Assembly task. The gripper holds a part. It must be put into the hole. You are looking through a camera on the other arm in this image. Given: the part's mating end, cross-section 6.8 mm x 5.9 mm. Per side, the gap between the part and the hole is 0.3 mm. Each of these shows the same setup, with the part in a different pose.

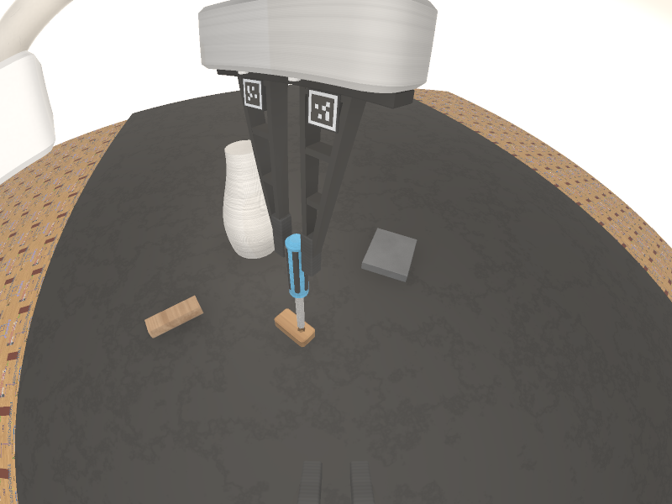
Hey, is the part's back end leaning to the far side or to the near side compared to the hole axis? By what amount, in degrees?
0°
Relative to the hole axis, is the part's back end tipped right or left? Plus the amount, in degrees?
0°
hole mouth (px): (301, 329)

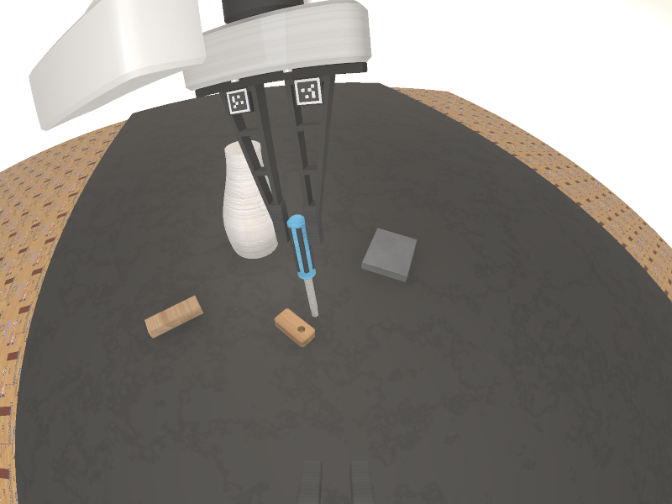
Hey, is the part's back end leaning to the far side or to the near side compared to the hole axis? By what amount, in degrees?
far side, 9°
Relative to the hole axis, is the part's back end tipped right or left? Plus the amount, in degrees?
left, 8°
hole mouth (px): (301, 329)

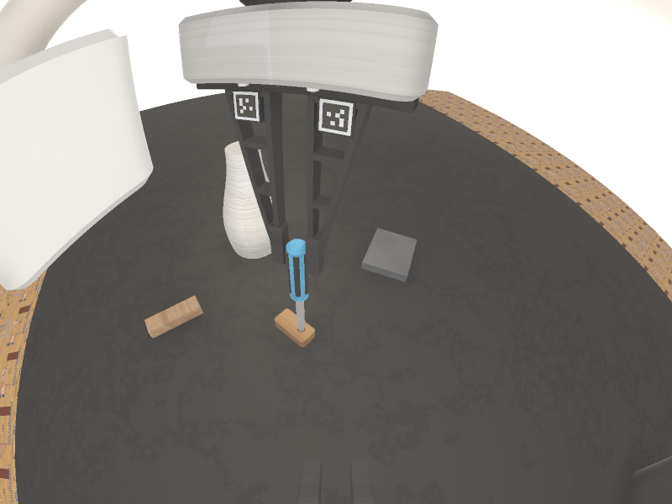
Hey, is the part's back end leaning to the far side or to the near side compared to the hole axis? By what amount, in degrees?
0°
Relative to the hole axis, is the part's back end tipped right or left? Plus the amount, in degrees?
0°
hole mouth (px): (301, 329)

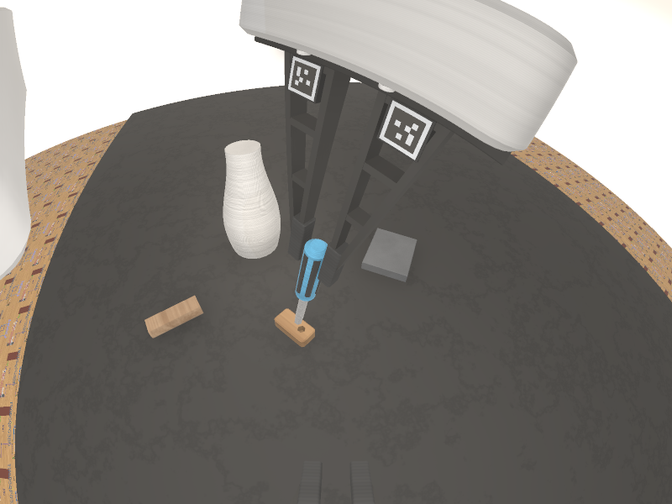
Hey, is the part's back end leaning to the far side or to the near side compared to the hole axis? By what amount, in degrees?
near side, 9°
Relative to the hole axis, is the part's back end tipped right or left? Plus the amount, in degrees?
right, 8°
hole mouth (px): (301, 329)

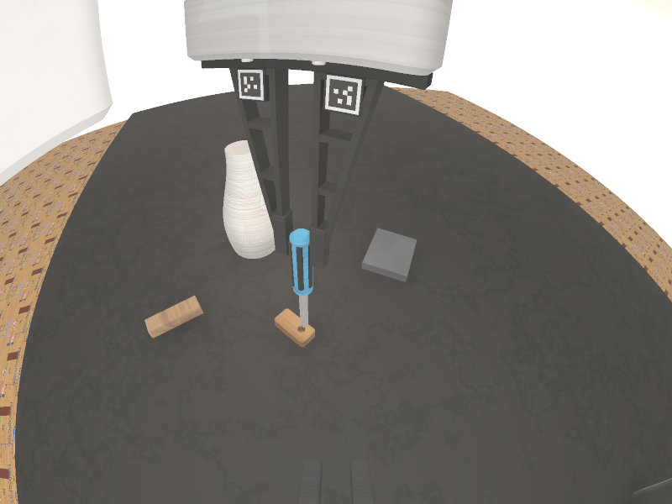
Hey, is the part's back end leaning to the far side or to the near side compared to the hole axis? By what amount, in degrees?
0°
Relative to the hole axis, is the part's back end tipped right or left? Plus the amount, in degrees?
0°
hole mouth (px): (301, 329)

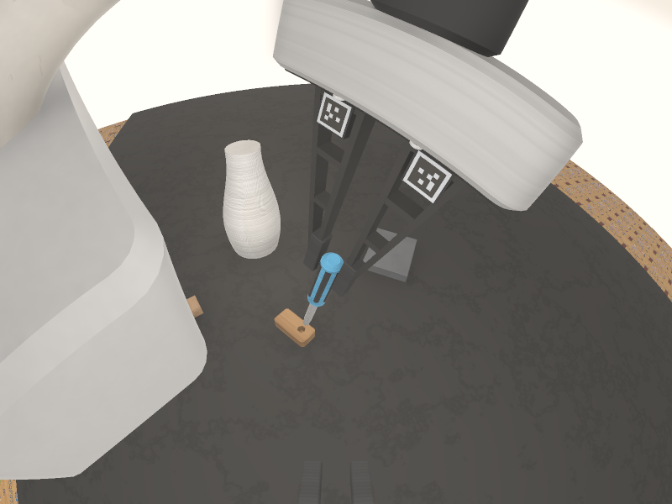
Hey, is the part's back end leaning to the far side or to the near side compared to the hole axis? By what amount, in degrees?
near side, 11°
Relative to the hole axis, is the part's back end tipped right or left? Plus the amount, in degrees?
right, 10°
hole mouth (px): (301, 329)
